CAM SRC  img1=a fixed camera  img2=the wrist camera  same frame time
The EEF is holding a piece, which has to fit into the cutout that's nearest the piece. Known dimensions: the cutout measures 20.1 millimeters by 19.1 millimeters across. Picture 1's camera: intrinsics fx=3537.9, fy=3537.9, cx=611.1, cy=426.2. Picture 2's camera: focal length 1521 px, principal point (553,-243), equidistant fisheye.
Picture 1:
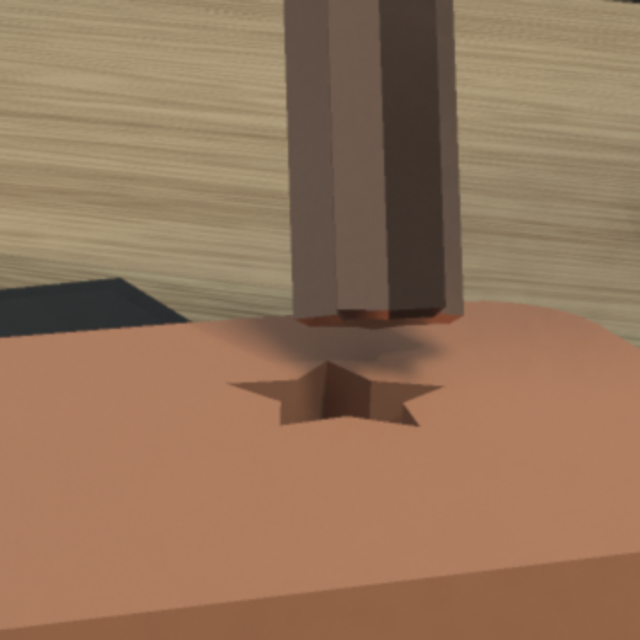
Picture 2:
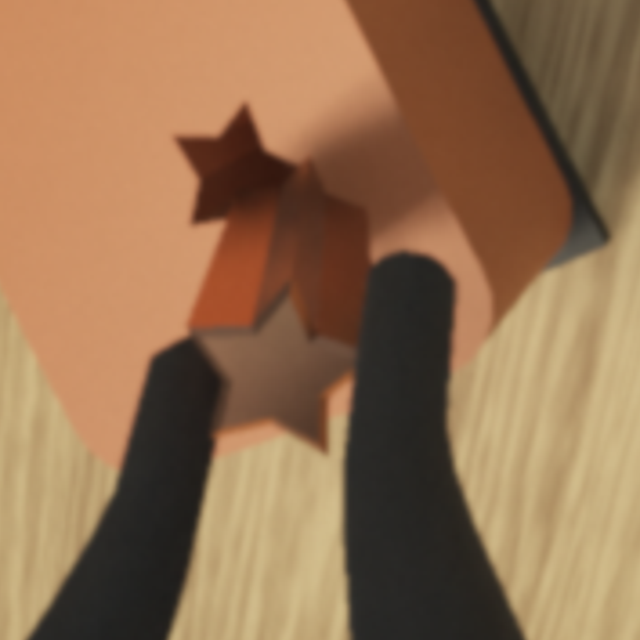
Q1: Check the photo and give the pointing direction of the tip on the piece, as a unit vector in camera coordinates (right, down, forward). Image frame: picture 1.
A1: [0.04, 1.00, -0.06]

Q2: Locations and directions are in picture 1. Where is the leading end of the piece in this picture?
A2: (382,323)

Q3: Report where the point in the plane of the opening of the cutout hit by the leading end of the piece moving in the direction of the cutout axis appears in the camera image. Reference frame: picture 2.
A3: (312,209)

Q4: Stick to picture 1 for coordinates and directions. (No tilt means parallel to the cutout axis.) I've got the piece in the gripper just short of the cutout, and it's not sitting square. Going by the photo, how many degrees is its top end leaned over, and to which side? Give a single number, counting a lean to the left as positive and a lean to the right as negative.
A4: 4.8°

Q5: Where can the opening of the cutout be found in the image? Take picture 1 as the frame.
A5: (339,396)

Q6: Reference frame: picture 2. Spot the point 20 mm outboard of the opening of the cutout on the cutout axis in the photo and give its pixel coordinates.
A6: (164,219)

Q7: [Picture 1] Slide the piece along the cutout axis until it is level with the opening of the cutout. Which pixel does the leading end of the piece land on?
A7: (380,364)

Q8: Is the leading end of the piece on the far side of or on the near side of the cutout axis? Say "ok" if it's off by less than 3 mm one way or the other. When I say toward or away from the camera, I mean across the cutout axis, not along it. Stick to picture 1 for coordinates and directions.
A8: far side

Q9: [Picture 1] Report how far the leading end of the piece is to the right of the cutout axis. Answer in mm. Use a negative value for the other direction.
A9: +3.6

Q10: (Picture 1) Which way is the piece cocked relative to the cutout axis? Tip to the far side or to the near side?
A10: near side

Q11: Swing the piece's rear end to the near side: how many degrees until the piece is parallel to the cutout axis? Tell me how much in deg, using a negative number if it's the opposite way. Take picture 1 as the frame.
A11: +21.8

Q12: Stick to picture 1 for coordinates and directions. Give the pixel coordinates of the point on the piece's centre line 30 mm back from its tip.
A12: (372,2)

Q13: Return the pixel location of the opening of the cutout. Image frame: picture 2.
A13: (237,177)

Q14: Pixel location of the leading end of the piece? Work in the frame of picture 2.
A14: (299,217)

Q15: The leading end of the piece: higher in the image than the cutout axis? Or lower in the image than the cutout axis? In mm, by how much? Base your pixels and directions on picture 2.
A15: lower, 3.2 mm
